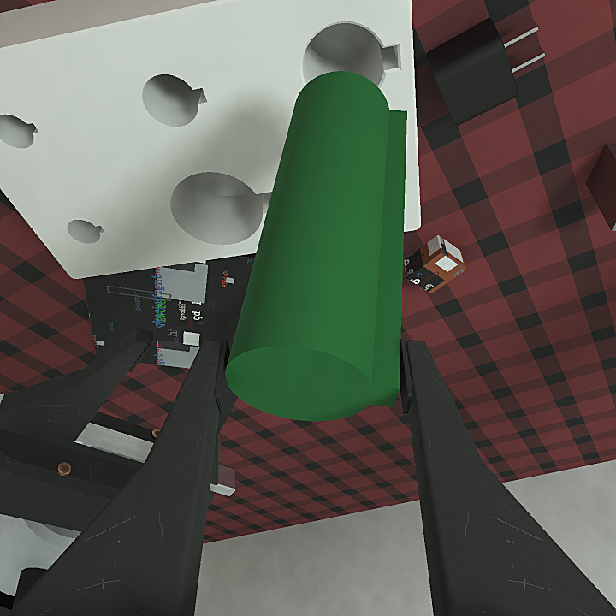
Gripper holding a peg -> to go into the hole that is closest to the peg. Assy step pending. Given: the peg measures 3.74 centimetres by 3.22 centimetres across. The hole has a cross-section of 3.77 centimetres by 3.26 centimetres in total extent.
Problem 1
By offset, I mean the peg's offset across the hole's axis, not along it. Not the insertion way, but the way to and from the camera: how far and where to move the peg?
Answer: 4 mm farther from the camera

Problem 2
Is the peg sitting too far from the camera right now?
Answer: No

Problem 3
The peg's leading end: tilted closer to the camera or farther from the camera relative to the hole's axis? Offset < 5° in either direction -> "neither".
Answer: neither

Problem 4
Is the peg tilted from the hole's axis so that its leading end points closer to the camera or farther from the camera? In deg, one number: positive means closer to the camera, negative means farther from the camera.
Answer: 2

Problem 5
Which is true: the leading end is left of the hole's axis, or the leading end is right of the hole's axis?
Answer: left

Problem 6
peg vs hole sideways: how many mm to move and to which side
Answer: 2 mm, right

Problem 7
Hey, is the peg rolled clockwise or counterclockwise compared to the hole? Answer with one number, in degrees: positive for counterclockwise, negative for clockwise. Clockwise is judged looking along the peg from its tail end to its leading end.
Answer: -11
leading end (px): (341, 118)
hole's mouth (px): (343, 68)
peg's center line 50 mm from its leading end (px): (325, 220)
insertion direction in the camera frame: [0.00, -0.77, 0.64]
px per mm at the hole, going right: 2.6
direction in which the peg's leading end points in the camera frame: [0.12, -0.80, 0.59]
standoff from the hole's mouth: 44 mm
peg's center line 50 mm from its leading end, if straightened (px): (347, 214)
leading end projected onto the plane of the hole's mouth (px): (337, 57)
